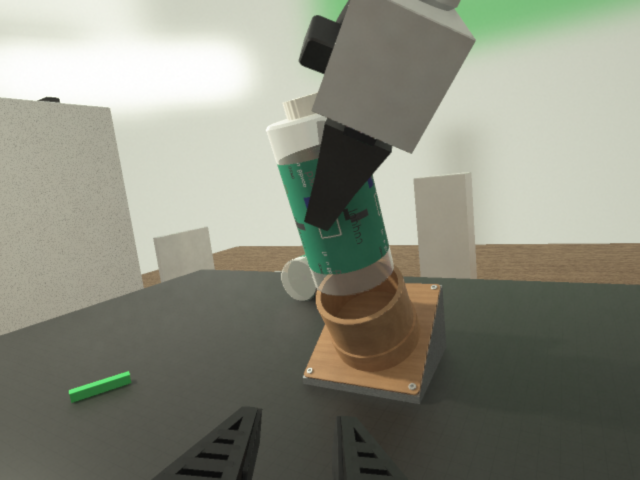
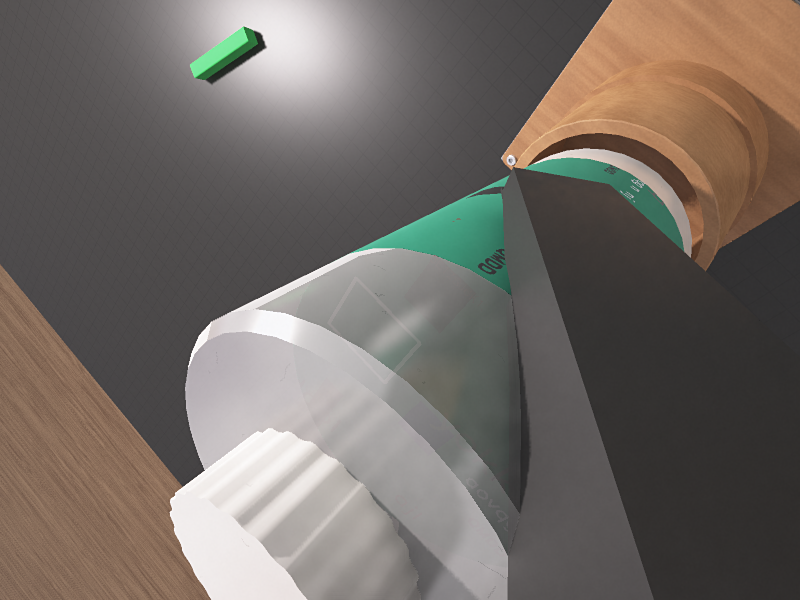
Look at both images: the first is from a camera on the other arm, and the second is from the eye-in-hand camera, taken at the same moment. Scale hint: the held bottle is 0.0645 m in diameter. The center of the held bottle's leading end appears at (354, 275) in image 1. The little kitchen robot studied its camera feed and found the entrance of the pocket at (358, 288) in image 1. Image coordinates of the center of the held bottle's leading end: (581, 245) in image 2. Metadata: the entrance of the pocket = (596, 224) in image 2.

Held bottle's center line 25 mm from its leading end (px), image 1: (346, 247)
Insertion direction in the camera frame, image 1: [0.33, 0.76, 0.56]
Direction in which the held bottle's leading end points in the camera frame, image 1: [0.27, 0.90, 0.34]
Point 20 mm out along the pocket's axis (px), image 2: (572, 252)
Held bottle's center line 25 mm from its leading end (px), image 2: (558, 270)
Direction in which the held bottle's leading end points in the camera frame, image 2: [0.57, -0.39, 0.73]
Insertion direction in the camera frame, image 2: [0.64, -0.55, 0.54]
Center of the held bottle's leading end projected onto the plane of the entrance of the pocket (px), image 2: (598, 225)
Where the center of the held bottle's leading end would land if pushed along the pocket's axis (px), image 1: (359, 287)
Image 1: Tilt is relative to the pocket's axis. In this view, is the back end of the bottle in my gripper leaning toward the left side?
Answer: No
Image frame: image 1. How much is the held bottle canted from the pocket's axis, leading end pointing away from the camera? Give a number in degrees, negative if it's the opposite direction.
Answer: -14
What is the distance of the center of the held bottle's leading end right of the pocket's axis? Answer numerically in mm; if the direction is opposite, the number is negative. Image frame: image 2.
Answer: 0.7
